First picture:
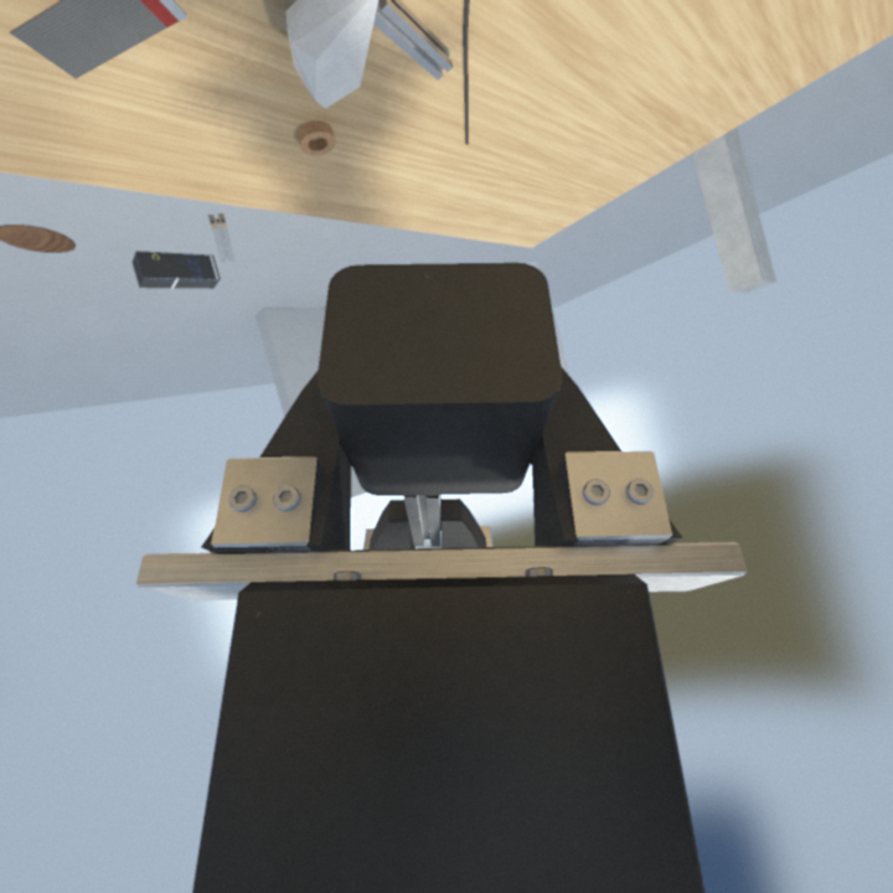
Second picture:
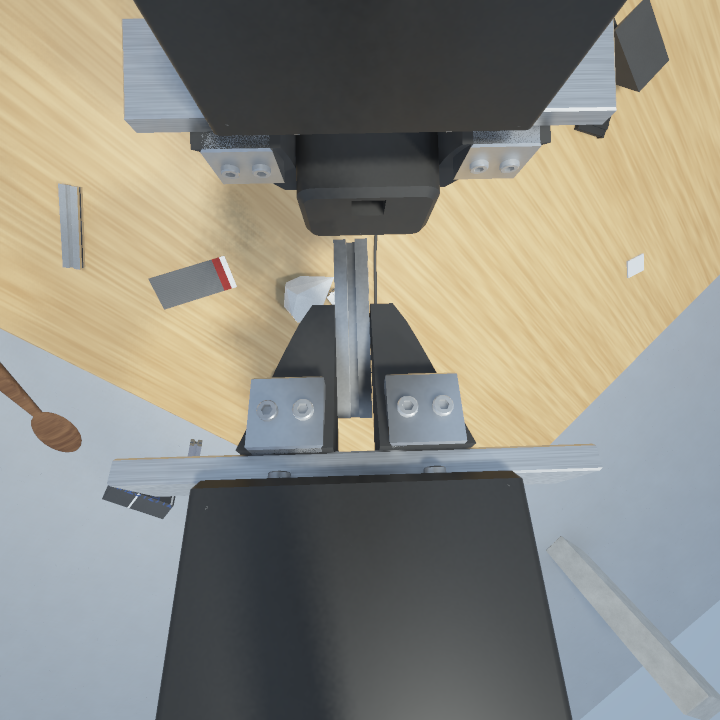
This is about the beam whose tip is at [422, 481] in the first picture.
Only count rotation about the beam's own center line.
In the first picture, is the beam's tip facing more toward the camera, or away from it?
Toward
